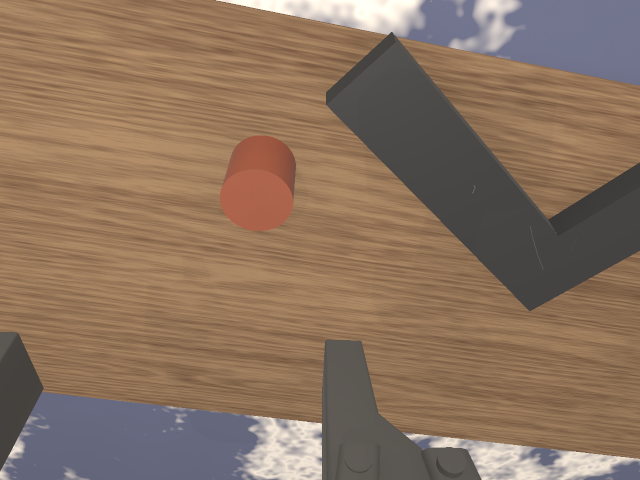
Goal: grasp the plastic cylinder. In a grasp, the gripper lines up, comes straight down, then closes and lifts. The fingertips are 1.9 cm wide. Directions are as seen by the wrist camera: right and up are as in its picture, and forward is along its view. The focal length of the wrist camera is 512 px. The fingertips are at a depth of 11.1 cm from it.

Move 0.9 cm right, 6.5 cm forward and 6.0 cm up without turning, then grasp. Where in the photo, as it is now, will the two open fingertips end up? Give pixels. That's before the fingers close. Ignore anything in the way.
(165, 140) and (348, 146)

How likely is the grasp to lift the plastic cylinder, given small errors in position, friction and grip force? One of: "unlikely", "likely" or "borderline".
borderline

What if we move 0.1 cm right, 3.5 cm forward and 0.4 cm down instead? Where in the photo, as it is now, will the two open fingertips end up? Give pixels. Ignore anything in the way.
(104, 345) and (325, 350)

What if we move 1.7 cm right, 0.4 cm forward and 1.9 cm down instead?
(116, 444) and (397, 449)

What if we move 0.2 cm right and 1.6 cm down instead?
(41, 436) and (332, 442)

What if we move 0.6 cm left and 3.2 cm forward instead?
(76, 334) and (302, 340)

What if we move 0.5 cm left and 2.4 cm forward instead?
(61, 340) and (302, 346)
